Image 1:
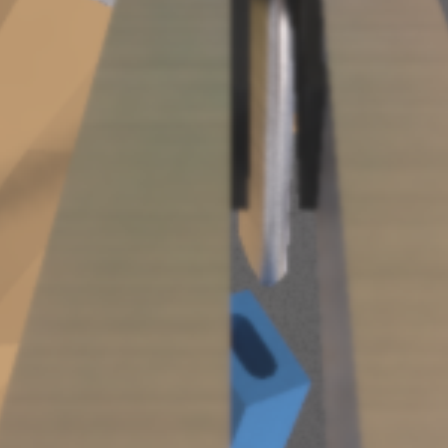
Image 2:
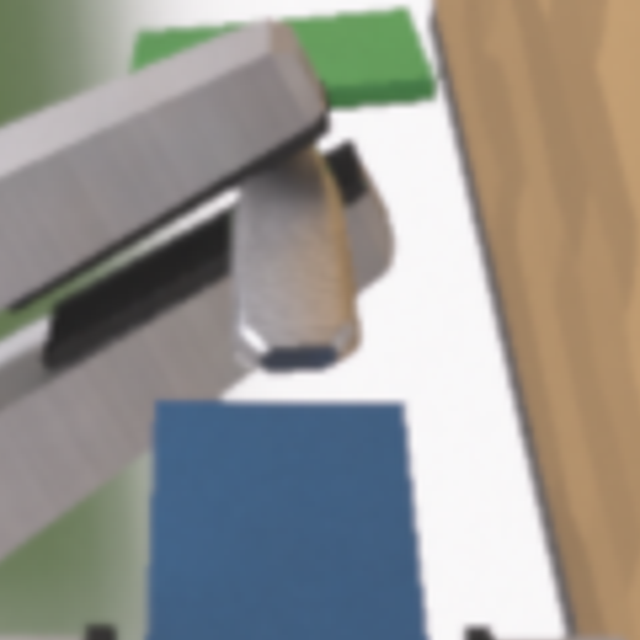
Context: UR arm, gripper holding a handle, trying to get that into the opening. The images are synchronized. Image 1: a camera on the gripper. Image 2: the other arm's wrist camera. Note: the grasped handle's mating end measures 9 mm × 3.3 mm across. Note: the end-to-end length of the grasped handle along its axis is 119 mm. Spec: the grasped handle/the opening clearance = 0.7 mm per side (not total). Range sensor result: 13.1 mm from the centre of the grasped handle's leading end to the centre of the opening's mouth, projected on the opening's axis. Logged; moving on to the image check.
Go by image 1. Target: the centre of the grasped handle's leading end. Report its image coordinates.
(261, 268)
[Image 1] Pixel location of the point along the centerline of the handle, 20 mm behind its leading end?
(264, 166)
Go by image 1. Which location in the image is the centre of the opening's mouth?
(247, 345)
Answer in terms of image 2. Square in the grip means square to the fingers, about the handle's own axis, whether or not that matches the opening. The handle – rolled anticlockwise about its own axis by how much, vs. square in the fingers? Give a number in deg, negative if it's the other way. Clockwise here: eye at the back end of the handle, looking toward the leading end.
24
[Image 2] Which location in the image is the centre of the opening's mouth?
(279, 464)
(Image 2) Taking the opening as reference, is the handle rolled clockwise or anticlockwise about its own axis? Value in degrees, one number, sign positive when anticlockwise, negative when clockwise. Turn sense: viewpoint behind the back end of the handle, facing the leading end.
-5
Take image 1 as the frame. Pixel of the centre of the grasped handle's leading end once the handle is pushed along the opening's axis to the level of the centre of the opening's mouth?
(237, 337)
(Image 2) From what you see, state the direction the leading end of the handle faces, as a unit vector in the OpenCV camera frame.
[-0.01, 0.45, -0.90]
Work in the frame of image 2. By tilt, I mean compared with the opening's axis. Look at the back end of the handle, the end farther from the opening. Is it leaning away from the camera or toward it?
Away
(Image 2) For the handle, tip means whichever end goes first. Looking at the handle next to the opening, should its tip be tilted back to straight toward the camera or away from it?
Its tip should be tilted back away from the camera.
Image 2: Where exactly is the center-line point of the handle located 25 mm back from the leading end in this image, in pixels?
(291, 258)
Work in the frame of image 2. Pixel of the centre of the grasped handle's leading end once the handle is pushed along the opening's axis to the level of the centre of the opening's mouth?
(304, 473)
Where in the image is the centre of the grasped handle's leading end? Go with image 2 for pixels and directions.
(299, 359)
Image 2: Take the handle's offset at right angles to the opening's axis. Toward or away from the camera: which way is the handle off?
Away from the camera
